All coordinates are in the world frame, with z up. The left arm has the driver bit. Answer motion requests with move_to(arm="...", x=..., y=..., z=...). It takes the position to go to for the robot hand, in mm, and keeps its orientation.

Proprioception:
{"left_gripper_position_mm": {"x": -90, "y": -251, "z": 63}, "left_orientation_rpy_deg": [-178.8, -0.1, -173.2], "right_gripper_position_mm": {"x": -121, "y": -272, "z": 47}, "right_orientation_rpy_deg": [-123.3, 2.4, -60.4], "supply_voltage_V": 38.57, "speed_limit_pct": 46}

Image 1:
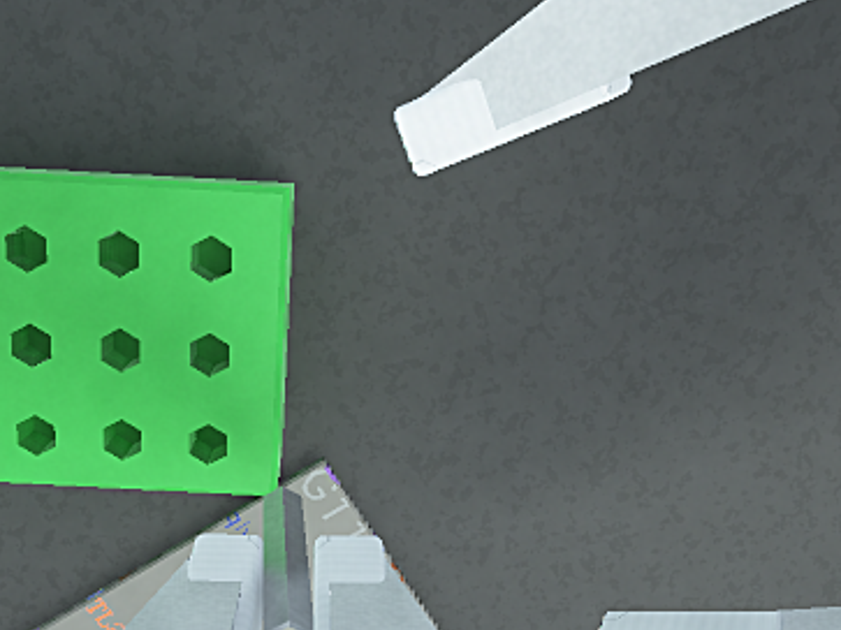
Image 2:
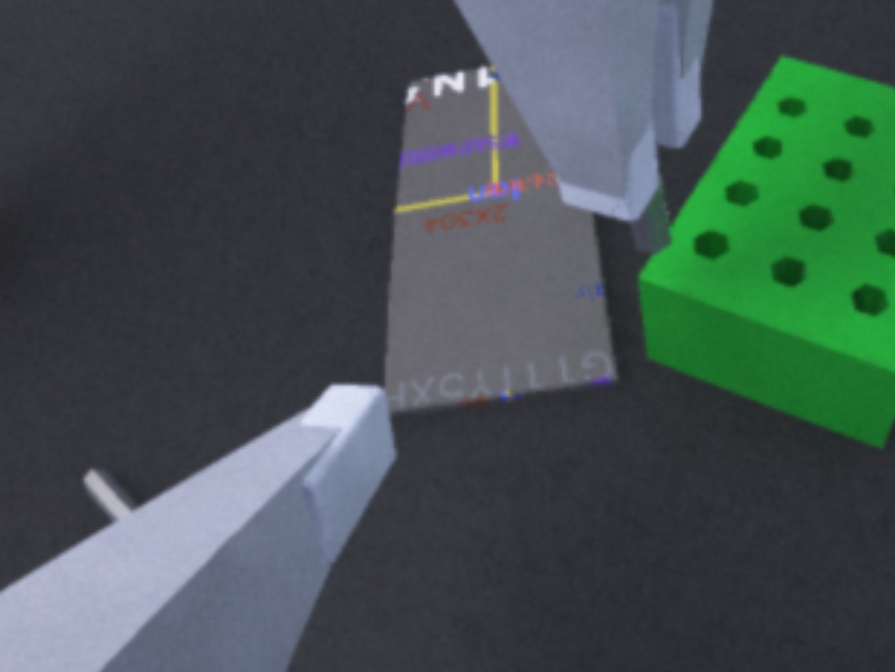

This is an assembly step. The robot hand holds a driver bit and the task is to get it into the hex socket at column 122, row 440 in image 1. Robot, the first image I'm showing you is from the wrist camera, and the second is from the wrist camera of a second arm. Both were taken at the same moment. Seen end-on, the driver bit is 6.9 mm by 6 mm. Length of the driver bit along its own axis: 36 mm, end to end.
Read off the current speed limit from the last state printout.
46%
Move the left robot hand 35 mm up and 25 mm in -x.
move_to(arm="left", x=-115, y=-251, z=98)
